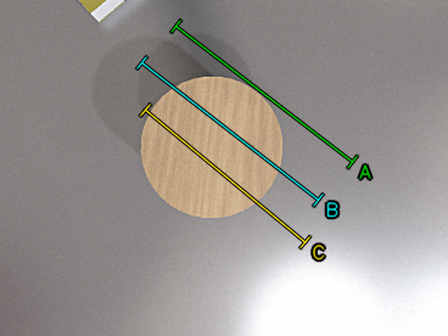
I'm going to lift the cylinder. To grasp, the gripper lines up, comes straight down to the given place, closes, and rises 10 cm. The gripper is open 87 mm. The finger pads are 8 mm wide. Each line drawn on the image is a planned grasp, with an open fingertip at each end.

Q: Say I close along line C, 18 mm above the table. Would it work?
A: Yes.
